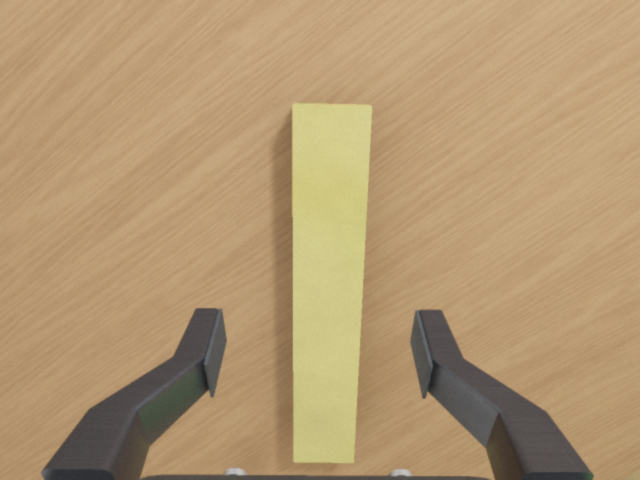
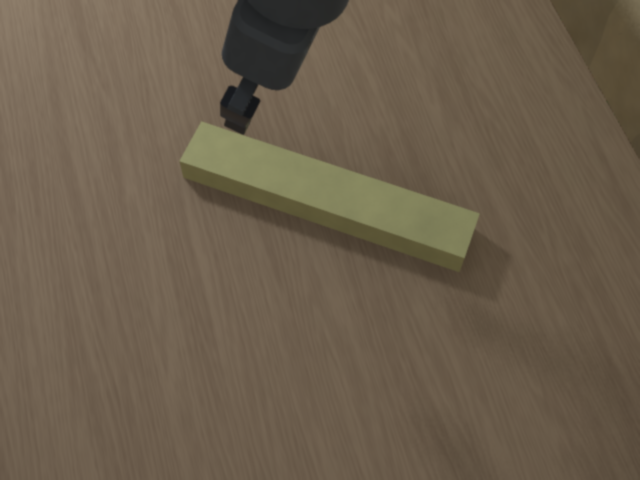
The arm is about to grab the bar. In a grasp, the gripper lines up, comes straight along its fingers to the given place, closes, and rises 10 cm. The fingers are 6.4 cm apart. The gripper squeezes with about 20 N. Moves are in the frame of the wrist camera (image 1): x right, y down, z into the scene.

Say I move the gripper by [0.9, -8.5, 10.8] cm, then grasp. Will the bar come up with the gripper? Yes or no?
Yes

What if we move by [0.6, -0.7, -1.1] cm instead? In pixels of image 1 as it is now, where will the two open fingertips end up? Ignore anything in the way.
[235, 308] and [438, 309]

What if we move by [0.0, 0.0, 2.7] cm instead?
[238, 312] and [398, 313]

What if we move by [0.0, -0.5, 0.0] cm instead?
[224, 311] and [412, 312]

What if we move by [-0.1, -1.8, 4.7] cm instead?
[244, 264] and [388, 265]
